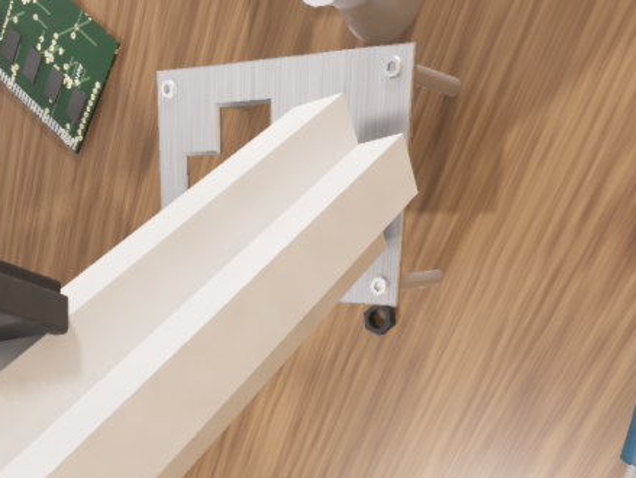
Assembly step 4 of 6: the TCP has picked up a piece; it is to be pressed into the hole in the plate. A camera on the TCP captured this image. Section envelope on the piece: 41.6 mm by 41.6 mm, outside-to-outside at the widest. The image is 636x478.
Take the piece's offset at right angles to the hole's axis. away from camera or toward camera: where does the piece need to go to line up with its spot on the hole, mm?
away from camera, 41 mm
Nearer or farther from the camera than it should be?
nearer
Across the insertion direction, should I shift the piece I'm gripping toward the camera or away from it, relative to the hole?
I should shift it away from the camera.
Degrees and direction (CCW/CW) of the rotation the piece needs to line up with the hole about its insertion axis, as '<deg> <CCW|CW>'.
10.1 CW
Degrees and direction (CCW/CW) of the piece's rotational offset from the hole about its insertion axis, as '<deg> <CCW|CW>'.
10.1 CCW
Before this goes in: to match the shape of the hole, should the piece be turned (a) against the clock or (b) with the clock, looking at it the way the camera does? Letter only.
b
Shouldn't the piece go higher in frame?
No
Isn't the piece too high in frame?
Yes
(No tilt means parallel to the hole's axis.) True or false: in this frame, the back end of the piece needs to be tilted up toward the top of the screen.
True
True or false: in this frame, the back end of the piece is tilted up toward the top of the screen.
False
